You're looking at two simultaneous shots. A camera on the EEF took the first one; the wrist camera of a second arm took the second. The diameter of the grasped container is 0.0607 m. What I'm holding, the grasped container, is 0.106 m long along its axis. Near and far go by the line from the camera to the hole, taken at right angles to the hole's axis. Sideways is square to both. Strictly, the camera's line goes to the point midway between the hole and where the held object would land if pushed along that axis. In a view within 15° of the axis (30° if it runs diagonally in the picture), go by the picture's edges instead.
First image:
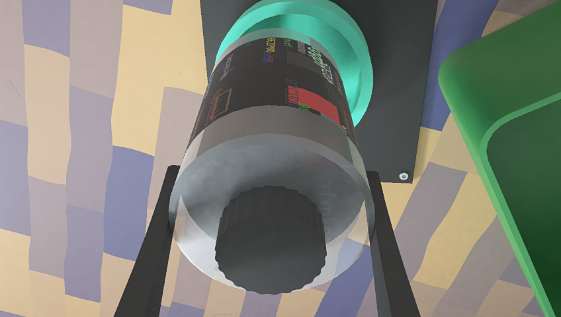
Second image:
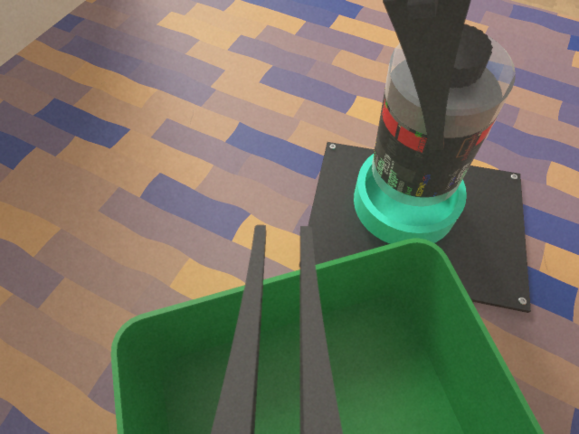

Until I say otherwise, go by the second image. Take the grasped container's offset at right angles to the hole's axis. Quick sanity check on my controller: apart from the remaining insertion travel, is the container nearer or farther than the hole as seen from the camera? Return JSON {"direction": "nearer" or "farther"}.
{"direction": "farther"}
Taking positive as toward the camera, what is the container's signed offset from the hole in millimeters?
-6.4 mm
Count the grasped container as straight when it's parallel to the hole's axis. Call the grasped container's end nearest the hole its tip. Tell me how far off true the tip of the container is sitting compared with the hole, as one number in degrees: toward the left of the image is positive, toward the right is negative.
-2°
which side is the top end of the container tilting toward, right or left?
left
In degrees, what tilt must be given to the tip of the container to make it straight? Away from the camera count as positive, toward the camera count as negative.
-6°
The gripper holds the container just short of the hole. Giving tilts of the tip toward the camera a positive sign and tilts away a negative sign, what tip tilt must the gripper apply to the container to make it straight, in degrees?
+6°
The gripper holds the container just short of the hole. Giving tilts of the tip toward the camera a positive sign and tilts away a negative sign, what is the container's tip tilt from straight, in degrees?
-6°
